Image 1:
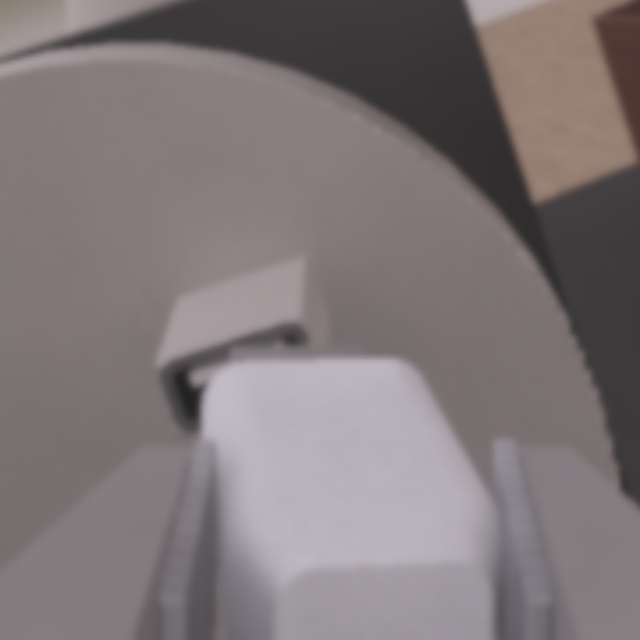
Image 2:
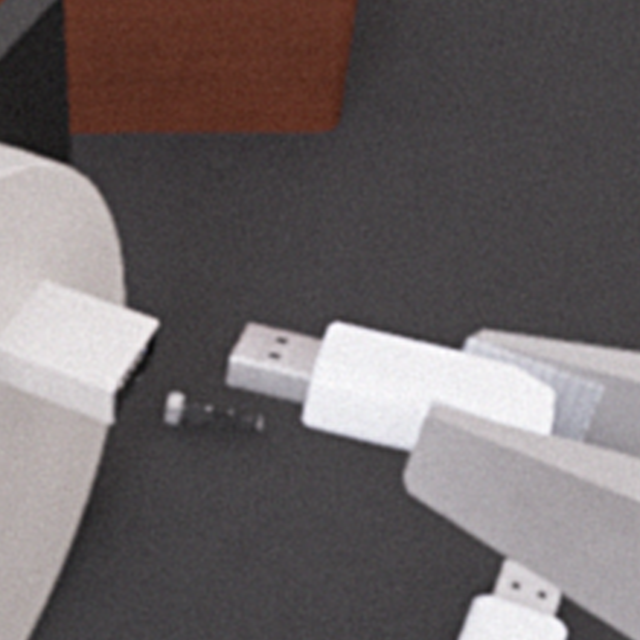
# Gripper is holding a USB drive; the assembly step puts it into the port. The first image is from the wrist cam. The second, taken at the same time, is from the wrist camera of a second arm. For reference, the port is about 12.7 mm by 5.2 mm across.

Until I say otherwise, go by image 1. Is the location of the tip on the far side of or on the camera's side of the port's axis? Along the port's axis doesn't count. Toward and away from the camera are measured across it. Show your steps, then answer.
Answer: Image 1: tip at (297,370), port at (240,376)
Image 2: tip at (237,353), port at (135,373)
Let g be the gap along the axis, d the offset away from image 1's camera, and s the offset to the right in image 1
s ≈ 5.2 mm
In image 1 it looks -1.4 mm out along the axis: 0.37 g + 0.93 d - 0.04 s = -1.4
In image 2 it looks 12.8 mm out along the axis: 0.95 g + 0.12 d + 0.28 s = 12.8
Solving: g = 12.7 mm, d = -6.4 mm
Answer: Camera's side
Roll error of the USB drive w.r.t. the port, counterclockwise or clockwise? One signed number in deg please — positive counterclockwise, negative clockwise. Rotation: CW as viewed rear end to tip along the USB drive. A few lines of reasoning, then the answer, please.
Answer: Across its tip, its midline runs from (230,372) to (364,369)
Matched to the port, that would run from (233,395) to (360,345)
So it's rolled about 20° clockwise
Answer: -20
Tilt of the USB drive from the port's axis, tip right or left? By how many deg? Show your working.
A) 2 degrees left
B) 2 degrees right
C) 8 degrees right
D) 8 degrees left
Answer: Tip at (297,370)
30 mm back along its center line: (347,517)
If it were straight, that would be at (280,539)
The difference has a component of 63.0 px right
At about 14.44 px/mm, that's 63.0 / 14.44 = 4.4 mm
Its rear end leans asin(4.4 / 30) = 8° that way, so its tip points left
Answer: D
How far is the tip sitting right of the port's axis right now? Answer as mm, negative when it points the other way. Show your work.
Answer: Tip at (297,370), port at (240,376)
Gap along the axis ≈ 12.7 mm
Pushed straight in, it lands at (302,320)
Its miss has a component of 53.1 px right
Scale that way ≈ 10.26 px/mm
Offset = 53.1 / 10.26 = 5.2 mm
Answer: 5.2
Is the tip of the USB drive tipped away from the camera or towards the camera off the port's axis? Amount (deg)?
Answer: Away, 4 degrees
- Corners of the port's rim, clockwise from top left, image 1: (170,372), (293,331), (310,381), (186,422)
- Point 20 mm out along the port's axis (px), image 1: (222,470)
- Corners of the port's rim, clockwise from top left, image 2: (154,332), (154,357), (115,414), (115,390)
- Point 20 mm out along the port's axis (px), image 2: (261,420)
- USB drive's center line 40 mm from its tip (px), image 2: (509,419)
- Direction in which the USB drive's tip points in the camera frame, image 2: [-0.96, -0.25, 0.09]
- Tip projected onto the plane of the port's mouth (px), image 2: (158,323)
